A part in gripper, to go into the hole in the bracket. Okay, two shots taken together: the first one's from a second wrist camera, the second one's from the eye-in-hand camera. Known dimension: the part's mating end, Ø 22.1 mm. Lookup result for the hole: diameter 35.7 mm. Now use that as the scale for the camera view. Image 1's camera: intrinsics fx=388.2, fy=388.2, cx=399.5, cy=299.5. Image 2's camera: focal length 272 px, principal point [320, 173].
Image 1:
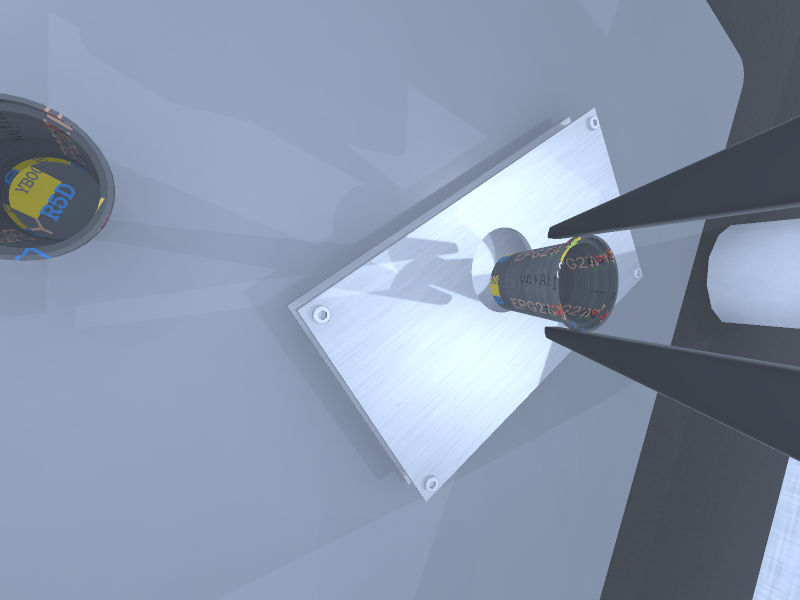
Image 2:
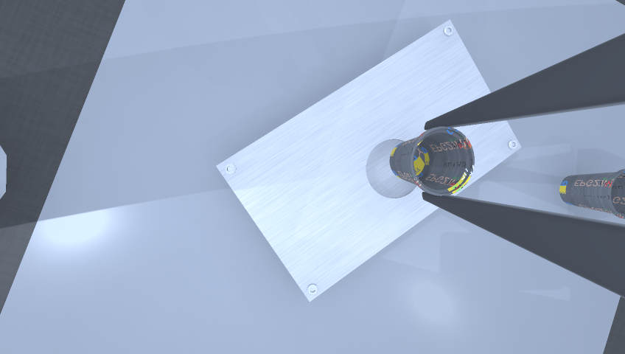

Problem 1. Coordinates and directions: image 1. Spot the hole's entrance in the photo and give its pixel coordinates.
[504, 270]
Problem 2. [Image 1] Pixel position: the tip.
[511, 282]
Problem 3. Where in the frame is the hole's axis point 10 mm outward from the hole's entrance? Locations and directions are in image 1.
[523, 271]
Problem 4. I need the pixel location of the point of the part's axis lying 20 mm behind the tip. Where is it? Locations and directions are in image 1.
[553, 282]
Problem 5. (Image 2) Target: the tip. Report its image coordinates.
[407, 160]
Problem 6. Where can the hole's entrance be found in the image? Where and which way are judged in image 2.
[394, 168]
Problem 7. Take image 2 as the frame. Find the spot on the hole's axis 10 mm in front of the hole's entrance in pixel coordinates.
[401, 168]
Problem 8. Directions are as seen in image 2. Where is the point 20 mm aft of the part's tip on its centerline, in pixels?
[426, 161]
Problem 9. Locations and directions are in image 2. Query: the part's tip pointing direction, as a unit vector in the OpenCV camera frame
[-0.15, -0.05, 0.99]
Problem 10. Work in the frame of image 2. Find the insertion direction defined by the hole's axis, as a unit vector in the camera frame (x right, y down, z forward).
[-0.15, -0.01, 0.99]
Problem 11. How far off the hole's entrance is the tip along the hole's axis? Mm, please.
8.4 mm
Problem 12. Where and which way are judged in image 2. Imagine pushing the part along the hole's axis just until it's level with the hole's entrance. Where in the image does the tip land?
[401, 161]
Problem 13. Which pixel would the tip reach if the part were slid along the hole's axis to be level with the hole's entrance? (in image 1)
[496, 281]
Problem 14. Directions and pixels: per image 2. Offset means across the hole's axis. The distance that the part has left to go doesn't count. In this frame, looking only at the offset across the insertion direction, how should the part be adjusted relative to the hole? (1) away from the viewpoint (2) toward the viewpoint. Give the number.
2
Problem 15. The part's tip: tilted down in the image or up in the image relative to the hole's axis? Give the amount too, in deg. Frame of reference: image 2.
2.3 deg up
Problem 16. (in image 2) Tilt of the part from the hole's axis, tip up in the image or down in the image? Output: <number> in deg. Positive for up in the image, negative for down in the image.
2.3
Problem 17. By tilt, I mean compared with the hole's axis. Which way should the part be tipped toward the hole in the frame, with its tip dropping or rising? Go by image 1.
rising
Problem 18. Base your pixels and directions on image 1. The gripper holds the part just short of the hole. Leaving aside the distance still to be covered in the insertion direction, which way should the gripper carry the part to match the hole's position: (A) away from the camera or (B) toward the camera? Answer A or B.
A
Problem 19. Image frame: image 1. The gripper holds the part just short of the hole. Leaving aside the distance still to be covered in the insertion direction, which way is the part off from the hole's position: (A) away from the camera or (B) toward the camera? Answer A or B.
B
